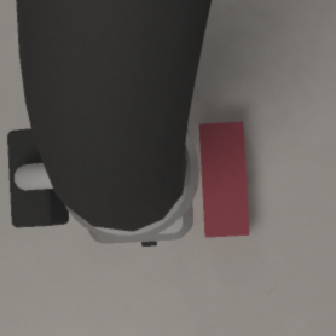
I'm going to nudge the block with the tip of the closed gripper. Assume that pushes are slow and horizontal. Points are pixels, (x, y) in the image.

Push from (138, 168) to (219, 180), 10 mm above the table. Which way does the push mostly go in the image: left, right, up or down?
right

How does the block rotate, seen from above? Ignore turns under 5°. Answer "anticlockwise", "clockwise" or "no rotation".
no rotation
